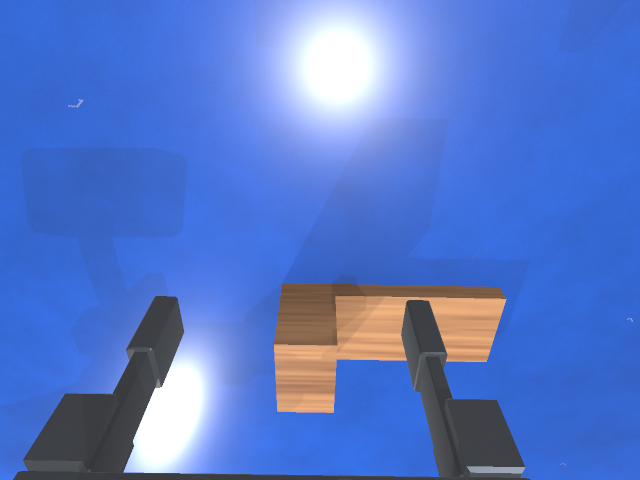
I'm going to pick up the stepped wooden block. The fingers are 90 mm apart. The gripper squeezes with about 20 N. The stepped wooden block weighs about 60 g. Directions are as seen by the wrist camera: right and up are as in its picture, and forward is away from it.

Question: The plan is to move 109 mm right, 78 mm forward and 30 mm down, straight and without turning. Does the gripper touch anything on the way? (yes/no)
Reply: yes
